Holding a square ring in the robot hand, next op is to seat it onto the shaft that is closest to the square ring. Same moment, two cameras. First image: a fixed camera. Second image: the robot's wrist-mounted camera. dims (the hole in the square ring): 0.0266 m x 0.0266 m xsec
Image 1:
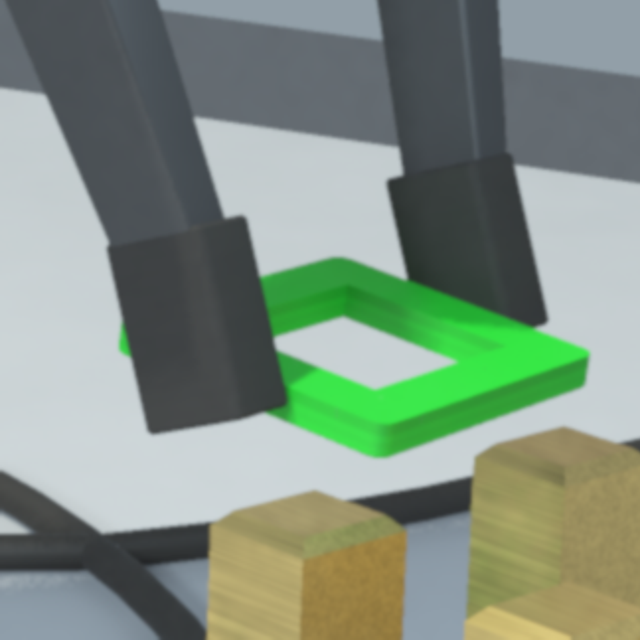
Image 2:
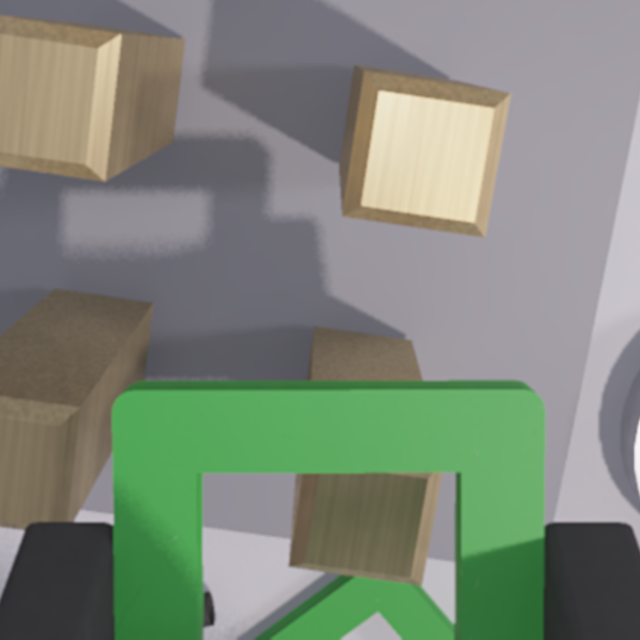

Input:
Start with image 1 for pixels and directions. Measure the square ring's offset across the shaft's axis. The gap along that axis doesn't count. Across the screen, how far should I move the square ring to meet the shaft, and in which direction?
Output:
5.1 mm to the left
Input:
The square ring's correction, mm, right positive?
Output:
-5.1 mm
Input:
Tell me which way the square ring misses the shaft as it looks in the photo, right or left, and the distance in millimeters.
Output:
Right, 5.1 millimeters
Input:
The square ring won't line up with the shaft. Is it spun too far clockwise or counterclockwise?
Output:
It's spun 8.5° too far counterclockwise.
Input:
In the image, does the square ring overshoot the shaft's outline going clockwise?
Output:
No.
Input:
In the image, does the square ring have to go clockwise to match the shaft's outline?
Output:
Yes.
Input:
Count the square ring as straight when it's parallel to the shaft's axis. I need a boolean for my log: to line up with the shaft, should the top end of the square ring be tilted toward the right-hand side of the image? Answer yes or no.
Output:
no
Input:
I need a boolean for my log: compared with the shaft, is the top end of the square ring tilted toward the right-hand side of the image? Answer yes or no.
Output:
yes
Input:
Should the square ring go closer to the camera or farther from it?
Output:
Closer
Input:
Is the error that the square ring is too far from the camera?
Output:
Yes
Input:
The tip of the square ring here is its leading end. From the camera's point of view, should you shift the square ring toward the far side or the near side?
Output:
The near side
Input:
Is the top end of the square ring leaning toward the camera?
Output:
Yes
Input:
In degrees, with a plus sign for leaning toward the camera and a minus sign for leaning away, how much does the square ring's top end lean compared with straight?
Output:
+4.8°
